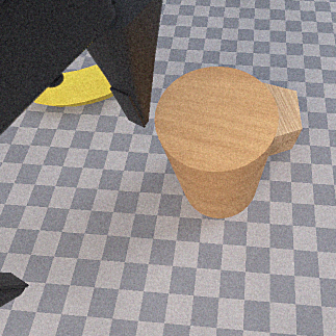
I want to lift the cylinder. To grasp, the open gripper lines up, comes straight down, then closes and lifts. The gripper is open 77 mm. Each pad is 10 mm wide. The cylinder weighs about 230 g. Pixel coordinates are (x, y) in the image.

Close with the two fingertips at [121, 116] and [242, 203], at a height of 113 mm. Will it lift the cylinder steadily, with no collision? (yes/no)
no
